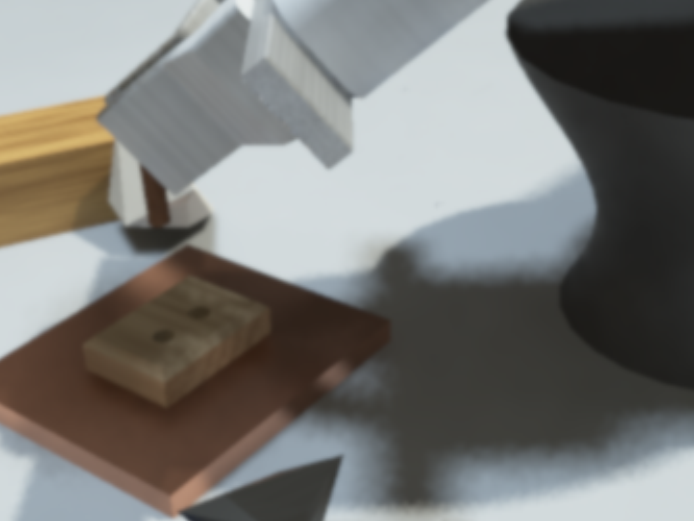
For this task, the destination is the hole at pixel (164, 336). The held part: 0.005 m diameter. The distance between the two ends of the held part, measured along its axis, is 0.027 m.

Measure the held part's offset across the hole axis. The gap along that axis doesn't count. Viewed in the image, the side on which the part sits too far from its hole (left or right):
Right
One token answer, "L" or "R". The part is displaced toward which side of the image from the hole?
R
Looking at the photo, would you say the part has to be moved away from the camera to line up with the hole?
No
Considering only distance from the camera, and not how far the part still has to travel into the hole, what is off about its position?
It is too far from the camera
